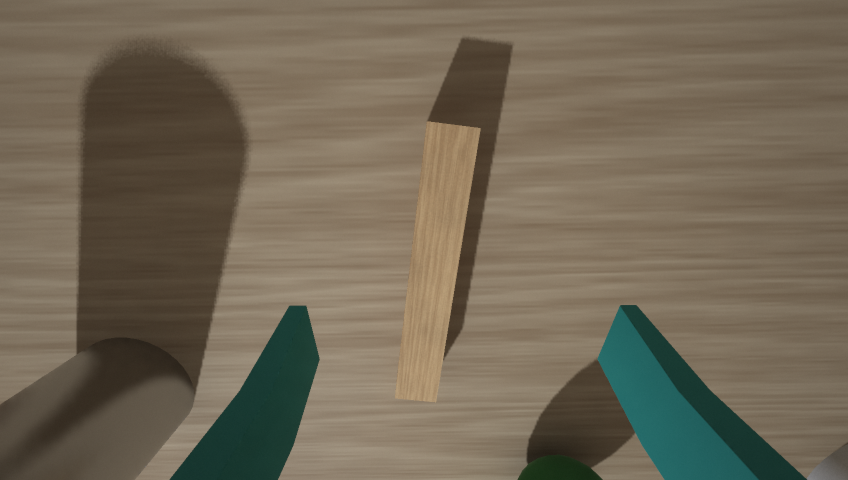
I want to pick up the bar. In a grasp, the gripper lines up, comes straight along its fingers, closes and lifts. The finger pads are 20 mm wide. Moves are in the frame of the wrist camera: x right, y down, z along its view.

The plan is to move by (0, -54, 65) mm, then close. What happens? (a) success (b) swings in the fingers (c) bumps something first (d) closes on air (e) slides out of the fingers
a
